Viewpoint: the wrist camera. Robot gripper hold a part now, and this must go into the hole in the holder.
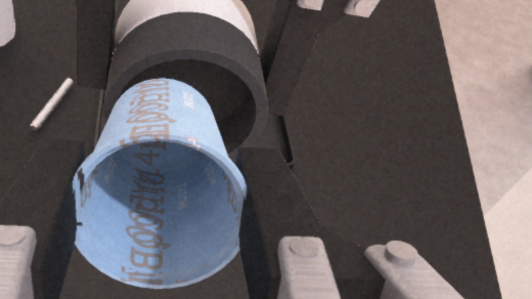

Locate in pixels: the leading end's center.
(162, 129)
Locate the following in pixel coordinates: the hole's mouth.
(185, 117)
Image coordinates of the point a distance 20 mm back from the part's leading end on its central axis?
(160, 162)
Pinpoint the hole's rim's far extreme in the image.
(184, 164)
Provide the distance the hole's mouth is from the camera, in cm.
15.3 cm
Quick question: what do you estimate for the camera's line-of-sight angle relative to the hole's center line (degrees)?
42
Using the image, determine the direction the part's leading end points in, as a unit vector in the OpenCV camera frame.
[0.01, -0.47, 0.88]
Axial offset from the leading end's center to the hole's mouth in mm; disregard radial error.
10.5 mm
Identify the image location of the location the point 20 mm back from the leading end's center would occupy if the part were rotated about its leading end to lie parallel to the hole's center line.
(160, 182)
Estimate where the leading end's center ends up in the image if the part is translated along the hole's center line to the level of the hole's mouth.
(162, 105)
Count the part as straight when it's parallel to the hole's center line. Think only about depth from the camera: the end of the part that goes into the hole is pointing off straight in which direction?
Away from the camera
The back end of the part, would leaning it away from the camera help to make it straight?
Yes
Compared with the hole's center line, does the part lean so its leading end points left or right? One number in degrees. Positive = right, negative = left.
-1
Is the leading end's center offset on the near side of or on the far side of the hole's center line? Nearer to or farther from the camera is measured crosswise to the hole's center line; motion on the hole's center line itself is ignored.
Near side
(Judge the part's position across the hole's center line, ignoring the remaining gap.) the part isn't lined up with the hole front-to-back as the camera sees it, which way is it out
forward, toward the camera
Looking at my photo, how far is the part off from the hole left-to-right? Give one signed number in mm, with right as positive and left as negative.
-6.9 mm
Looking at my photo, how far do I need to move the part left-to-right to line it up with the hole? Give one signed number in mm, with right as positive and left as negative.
+6.9 mm
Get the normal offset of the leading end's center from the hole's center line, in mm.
8.5
